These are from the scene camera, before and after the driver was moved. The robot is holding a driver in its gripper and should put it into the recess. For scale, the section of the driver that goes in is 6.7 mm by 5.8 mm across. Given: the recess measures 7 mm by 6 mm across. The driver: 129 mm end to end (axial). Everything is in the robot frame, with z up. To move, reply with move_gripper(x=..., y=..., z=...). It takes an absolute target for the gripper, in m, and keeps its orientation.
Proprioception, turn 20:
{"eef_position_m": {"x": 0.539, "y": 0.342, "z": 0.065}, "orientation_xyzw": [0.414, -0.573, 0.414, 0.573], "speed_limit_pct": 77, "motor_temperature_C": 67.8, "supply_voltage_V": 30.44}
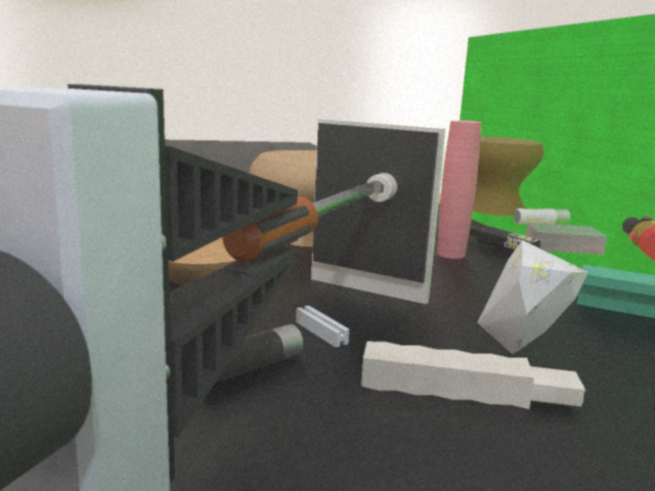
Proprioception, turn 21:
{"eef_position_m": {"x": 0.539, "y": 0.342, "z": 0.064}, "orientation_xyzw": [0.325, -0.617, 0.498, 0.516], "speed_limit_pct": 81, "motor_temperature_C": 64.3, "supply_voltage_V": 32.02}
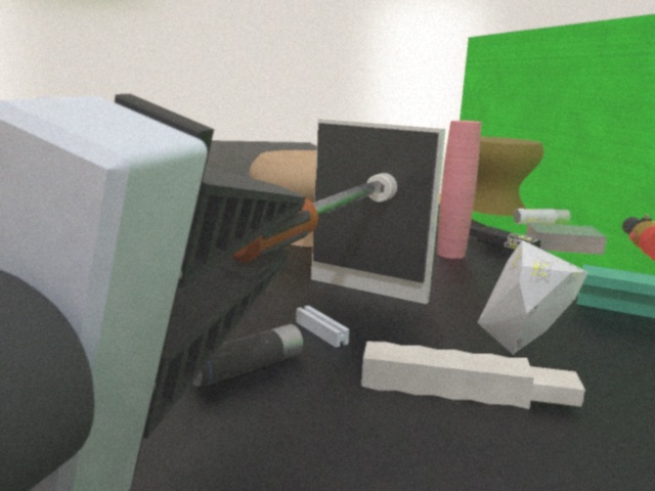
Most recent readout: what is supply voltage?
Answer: 32.02 V
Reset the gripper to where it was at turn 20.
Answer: move_gripper(x=0.539, y=0.342, z=0.065)
